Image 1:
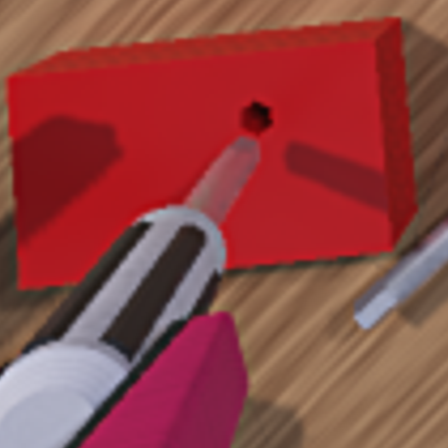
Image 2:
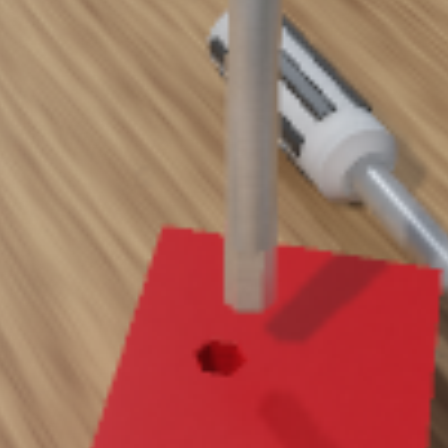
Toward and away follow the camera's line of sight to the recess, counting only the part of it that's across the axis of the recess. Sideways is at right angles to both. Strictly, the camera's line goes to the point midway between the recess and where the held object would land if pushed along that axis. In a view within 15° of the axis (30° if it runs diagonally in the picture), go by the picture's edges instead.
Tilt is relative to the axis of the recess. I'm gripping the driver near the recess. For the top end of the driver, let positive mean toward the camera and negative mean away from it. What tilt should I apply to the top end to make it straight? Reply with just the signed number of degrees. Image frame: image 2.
15
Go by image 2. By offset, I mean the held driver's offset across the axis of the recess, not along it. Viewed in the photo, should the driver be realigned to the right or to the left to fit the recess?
Left
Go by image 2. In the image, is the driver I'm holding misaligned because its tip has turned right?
Yes
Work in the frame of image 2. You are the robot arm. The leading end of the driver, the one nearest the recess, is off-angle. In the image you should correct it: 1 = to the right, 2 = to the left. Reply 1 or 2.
2
